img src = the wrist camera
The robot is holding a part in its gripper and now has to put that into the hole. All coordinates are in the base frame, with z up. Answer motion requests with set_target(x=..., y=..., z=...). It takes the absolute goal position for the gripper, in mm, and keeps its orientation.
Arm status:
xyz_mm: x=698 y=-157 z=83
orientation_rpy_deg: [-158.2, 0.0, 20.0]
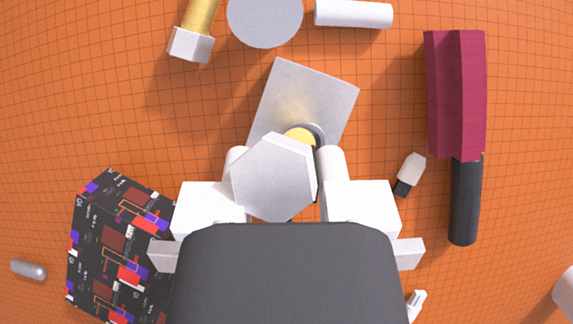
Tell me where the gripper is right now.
x=698 y=-157 z=83
